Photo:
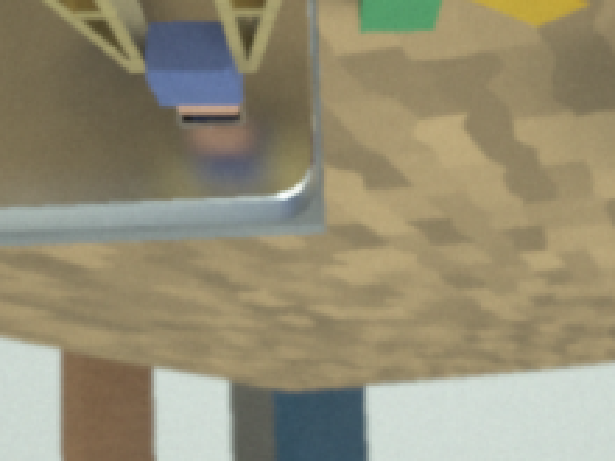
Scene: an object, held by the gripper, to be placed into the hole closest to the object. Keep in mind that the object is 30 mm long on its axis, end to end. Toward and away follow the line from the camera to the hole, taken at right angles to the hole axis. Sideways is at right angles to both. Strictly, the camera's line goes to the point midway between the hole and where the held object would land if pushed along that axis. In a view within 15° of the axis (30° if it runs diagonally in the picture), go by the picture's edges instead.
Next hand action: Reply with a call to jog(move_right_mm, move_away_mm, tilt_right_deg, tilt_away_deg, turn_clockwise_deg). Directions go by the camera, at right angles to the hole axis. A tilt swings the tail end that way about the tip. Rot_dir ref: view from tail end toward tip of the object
jog(-0.3, 0.6, 0, 0, -3)
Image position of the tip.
(209, 103)
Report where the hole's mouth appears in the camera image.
(211, 110)
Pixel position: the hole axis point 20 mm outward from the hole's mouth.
(197, 76)
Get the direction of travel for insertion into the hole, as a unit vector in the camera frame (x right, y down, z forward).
[0.00, 0.28, 0.96]
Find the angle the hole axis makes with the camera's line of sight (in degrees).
21 degrees
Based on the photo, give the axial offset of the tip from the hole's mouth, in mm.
6.2 mm
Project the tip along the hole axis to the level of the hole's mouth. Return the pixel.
(213, 113)
